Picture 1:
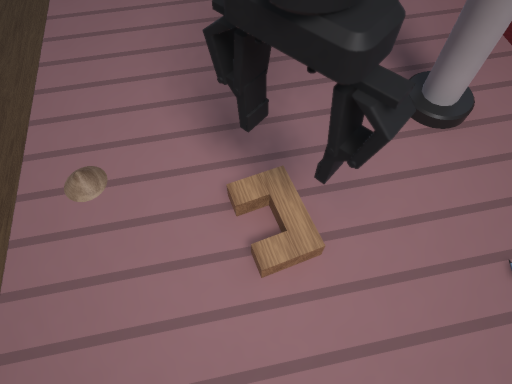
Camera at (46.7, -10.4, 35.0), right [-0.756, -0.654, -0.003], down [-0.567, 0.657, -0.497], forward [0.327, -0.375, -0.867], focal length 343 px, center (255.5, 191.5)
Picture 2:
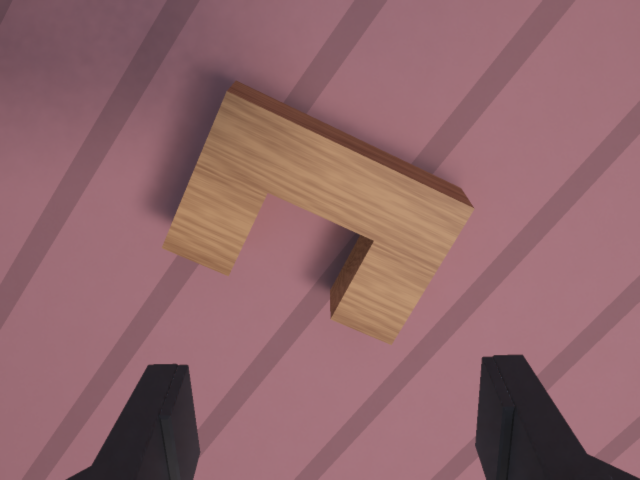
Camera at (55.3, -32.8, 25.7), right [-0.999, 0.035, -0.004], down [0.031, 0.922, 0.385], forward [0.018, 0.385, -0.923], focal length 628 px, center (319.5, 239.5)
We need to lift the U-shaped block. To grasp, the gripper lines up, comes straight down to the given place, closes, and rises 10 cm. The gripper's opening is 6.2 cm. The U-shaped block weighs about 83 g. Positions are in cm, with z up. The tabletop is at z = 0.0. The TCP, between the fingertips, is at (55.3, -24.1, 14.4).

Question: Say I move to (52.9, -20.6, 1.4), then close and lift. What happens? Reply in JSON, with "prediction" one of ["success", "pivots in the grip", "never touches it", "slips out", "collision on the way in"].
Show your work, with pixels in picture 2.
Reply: Open fingertips: (314, 284) and (458, 280)
Their height above the table: 1.4 cm
Way in: clear.
The fingers overlap it by 1.2 cm from their tips.
Width at the pads: 4.2 cm
Once gripped, the pads press on it head-on.
Weight: about 83 g
Center of mass: (321, 206), 4.3 cm horizontally from the middle of where it's gripped
The pads can hold that.
Answer: {"prediction": "success"}

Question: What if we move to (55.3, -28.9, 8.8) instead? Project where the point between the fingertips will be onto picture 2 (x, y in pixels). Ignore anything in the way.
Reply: (327, 130)

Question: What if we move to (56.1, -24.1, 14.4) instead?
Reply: (296, 406)
